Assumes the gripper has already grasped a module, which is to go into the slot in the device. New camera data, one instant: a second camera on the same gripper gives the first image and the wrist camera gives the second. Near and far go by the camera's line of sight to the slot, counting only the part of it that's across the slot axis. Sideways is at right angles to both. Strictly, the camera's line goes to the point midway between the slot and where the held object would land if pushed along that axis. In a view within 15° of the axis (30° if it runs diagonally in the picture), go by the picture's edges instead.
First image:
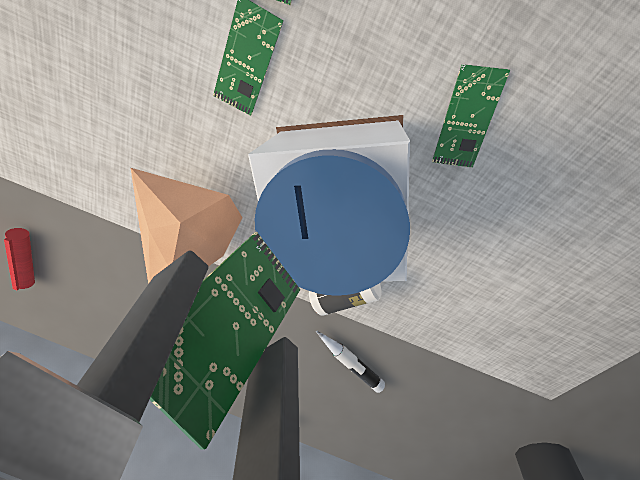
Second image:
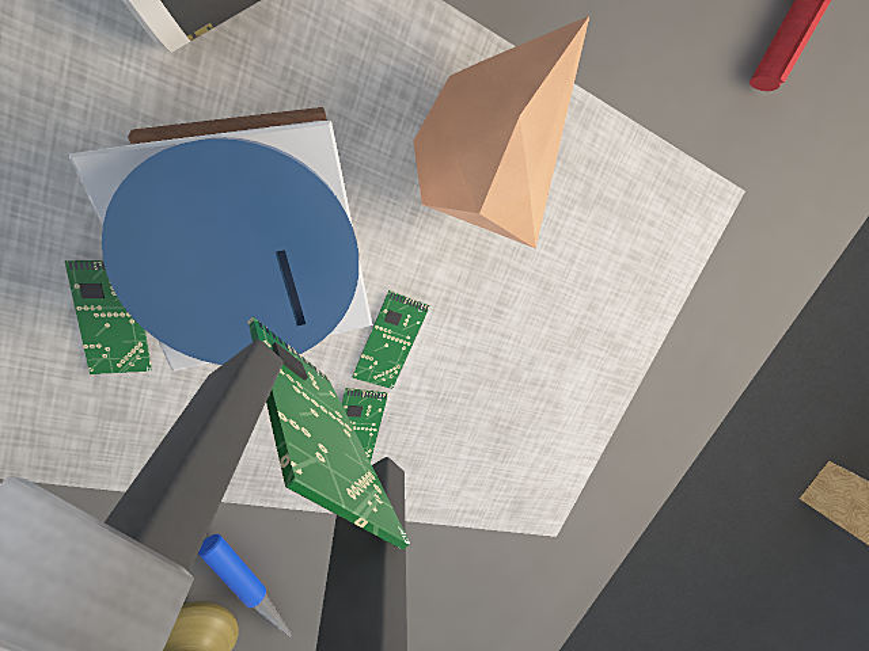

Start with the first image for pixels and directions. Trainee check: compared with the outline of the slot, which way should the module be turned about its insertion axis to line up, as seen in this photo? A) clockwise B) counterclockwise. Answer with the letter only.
A
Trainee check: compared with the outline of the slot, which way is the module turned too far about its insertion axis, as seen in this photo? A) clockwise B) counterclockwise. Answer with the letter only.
B
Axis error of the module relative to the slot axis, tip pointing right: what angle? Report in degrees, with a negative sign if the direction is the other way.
9
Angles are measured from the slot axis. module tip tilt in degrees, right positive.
9
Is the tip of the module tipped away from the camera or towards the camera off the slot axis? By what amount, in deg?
4° towards
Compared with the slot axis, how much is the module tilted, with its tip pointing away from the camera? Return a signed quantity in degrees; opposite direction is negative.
-4
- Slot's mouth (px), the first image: (301, 213)
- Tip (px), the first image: (277, 261)
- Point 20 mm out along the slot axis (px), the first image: (292, 233)
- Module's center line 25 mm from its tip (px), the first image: (240, 309)
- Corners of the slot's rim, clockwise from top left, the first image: (294, 185), (300, 185), (308, 239), (302, 239)
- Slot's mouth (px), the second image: (291, 289)
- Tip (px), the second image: (290, 350)
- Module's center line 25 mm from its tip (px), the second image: (311, 405)
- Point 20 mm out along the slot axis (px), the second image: (290, 313)
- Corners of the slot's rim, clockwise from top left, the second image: (274, 251), (284, 249), (306, 324), (297, 326)
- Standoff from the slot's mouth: 42 mm
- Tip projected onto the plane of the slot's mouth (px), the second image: (291, 291)
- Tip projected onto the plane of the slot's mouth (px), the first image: (301, 212)
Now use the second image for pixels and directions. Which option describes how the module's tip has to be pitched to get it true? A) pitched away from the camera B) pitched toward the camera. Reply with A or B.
B
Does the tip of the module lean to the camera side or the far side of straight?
It leans to the far side, by 2°.
